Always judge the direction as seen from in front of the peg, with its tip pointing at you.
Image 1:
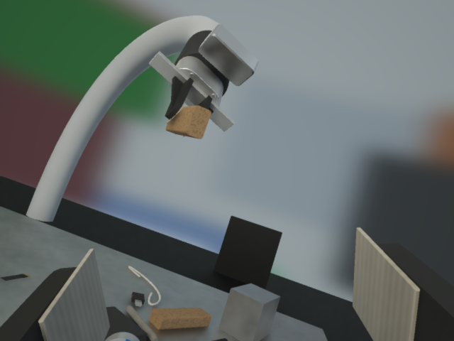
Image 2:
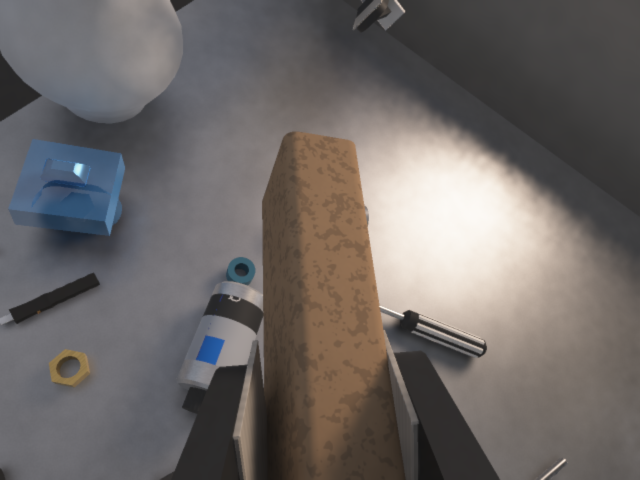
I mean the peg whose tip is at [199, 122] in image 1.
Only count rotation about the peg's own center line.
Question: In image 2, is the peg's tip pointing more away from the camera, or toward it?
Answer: Away
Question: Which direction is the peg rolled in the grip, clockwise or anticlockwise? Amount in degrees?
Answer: 18° anticlockwise
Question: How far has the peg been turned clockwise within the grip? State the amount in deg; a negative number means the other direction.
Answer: -18
